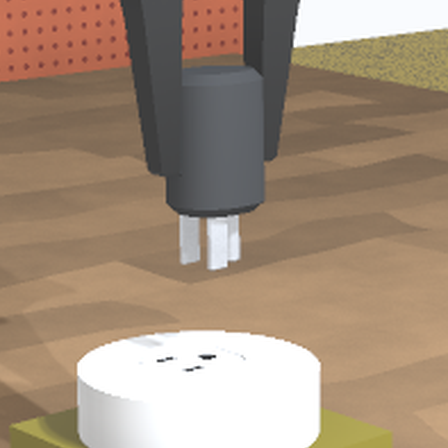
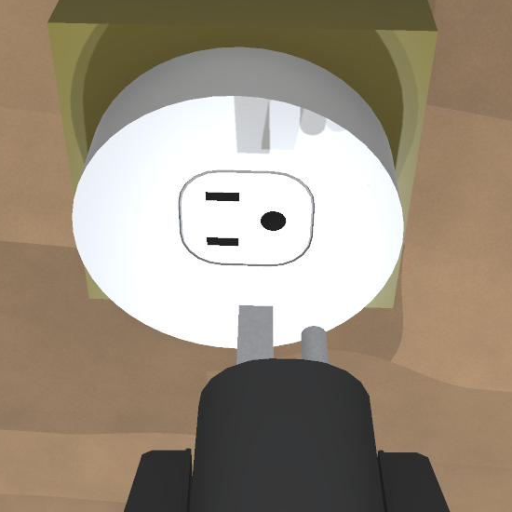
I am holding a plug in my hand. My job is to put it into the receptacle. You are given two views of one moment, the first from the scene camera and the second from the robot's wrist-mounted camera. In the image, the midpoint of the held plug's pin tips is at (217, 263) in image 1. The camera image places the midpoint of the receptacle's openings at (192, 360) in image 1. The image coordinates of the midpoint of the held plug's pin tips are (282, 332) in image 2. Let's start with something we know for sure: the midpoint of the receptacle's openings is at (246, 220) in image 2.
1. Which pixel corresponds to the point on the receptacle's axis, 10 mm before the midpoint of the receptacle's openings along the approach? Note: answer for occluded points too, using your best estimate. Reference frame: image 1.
(192, 329)
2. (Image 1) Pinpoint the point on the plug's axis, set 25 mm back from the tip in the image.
(215, 180)
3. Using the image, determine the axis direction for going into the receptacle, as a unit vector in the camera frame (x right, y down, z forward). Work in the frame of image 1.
[0.02, 0.96, 0.28]
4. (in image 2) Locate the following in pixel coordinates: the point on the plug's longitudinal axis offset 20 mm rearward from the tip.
(284, 417)
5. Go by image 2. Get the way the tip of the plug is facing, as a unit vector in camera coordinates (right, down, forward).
[0.03, -0.57, 0.82]
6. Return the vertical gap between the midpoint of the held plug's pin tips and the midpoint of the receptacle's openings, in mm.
29.7
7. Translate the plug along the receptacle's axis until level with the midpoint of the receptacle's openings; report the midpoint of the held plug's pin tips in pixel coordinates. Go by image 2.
(282, 230)
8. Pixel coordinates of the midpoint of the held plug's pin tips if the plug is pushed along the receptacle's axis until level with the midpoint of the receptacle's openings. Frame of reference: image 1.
(218, 357)
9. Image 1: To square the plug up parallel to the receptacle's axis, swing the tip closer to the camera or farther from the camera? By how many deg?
2° farther
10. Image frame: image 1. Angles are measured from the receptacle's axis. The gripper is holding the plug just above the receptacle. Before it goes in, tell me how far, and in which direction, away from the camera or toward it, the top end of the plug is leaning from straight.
2 degrees, away from the camera
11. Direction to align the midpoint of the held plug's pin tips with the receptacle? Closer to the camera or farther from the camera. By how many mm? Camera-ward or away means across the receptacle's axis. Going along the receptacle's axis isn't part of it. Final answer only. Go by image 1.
3.3 mm closer
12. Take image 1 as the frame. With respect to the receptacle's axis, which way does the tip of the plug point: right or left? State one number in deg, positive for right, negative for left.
+1
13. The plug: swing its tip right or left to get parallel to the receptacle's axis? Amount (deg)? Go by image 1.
1° left
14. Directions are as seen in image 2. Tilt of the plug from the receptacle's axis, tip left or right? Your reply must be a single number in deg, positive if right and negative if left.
-1
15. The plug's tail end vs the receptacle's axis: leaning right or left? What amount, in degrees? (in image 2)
1° right
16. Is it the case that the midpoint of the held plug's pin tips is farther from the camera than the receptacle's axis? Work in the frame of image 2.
Yes
